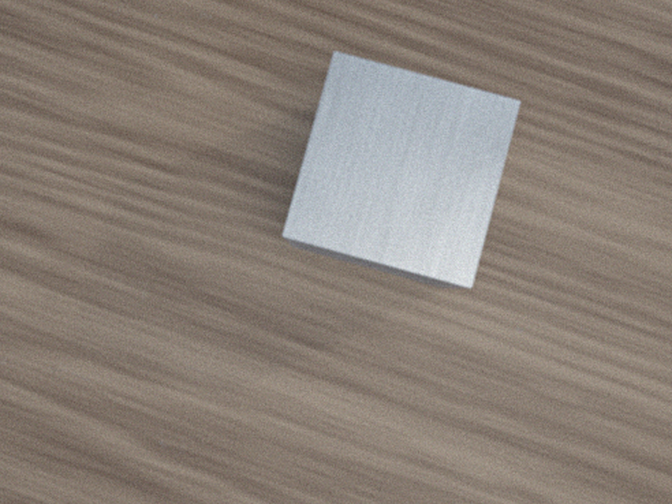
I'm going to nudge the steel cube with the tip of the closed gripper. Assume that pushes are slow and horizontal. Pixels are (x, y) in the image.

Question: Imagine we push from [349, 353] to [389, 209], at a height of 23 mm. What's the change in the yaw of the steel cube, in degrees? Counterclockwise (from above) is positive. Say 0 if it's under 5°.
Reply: 0
